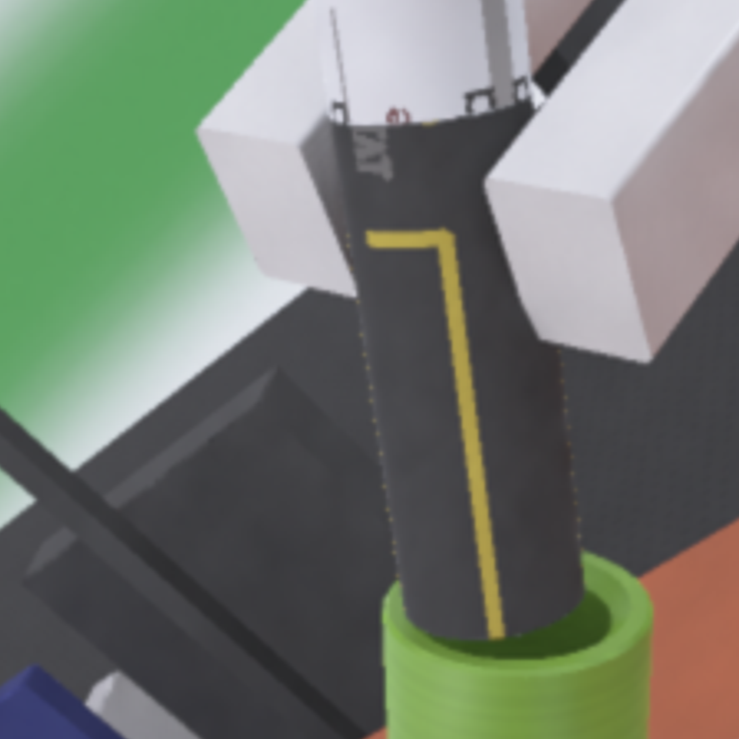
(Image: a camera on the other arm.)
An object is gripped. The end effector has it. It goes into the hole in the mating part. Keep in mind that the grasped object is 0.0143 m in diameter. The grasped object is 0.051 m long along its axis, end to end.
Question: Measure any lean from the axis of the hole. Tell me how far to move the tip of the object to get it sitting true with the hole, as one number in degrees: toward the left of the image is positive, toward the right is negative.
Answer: 6°
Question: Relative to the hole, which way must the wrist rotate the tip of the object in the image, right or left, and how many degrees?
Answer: Left, 6 degrees
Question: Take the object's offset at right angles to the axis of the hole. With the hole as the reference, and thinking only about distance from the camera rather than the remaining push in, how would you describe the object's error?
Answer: Closer to the camera than the target
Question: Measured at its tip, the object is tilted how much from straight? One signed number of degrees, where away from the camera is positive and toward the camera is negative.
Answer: -4°
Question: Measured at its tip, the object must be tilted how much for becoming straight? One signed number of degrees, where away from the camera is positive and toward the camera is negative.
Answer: +4°
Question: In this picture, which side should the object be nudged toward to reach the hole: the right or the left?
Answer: It should be nudged toward the right.
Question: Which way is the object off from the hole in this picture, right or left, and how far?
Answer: Left, 1.8 mm
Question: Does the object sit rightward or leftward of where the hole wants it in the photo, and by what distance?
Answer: Leftward, 1.8 mm
